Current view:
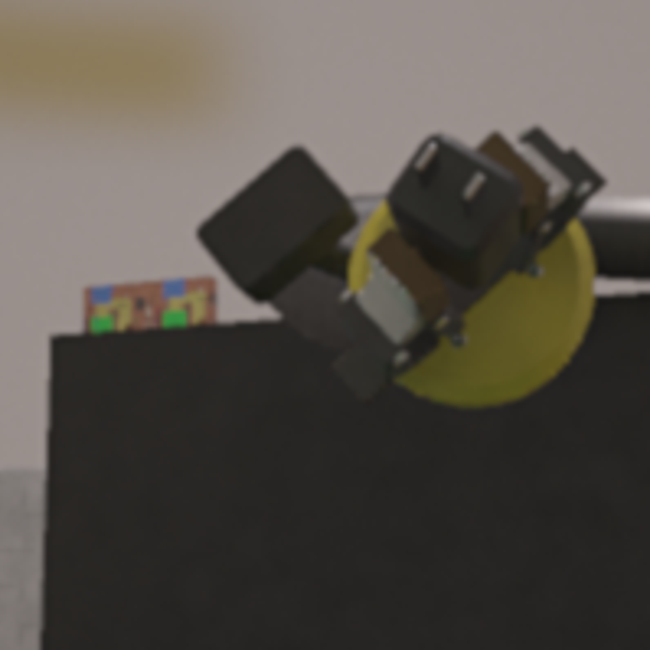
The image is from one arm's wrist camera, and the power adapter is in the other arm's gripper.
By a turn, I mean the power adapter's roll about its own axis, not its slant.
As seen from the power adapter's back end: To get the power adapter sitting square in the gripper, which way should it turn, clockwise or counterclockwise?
Counterclockwise
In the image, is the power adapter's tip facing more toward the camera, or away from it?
Toward
